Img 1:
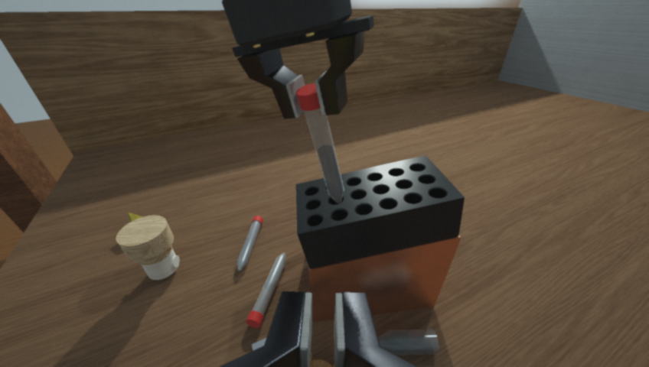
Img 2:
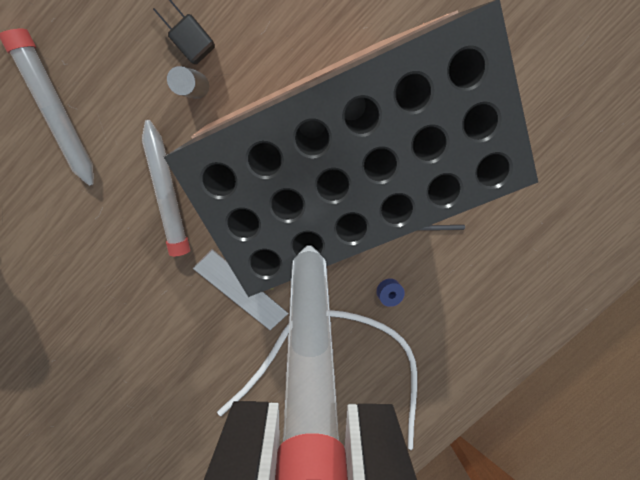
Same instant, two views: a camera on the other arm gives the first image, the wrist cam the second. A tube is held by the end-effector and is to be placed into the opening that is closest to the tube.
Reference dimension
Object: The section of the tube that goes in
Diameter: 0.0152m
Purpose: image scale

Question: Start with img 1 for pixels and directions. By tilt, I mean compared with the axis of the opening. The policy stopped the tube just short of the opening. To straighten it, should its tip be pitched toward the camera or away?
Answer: Its tip should be pitched toward the camera.
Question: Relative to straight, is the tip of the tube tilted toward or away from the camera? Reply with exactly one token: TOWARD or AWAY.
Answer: AWAY
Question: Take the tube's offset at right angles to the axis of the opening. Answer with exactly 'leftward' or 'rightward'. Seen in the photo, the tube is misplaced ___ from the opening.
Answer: rightward
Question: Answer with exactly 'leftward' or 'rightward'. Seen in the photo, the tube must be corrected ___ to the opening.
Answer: leftward
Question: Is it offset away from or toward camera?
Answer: Away
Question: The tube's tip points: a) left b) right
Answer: b
